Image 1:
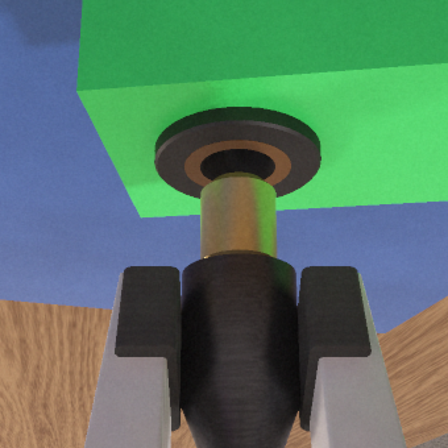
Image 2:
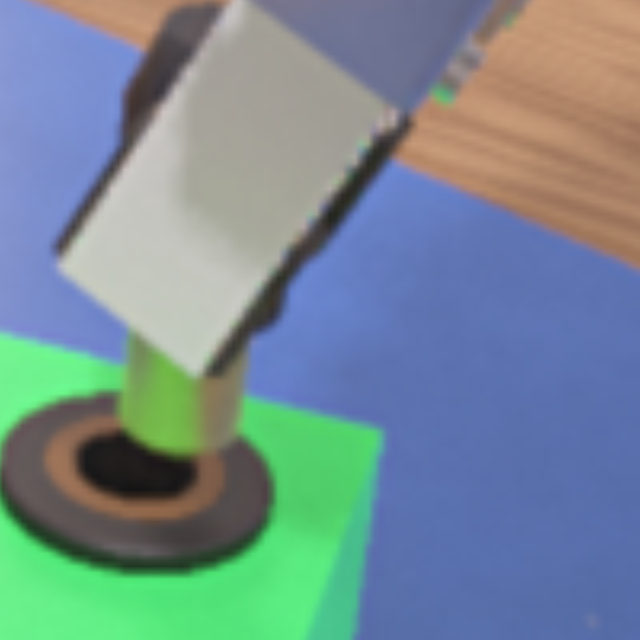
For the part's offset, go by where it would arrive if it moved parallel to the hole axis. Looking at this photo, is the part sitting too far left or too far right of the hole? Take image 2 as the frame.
It's sitting too far right.
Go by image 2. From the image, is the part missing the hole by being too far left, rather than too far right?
No
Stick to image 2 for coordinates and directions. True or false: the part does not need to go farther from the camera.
False
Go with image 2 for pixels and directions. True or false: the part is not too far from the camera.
True
